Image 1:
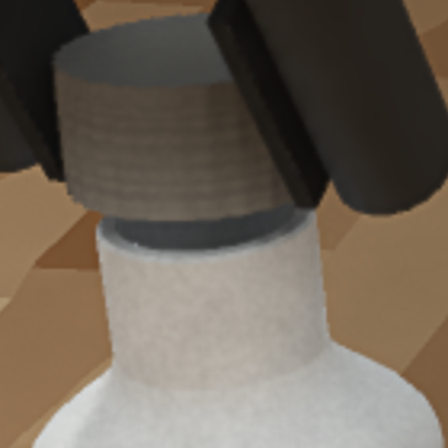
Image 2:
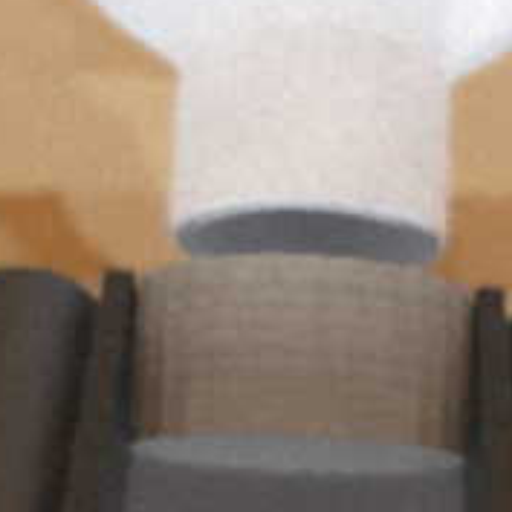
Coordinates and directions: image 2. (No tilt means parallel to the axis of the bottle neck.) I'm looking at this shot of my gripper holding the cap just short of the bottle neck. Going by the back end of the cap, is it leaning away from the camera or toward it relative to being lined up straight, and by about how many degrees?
Away from the camera, 4°
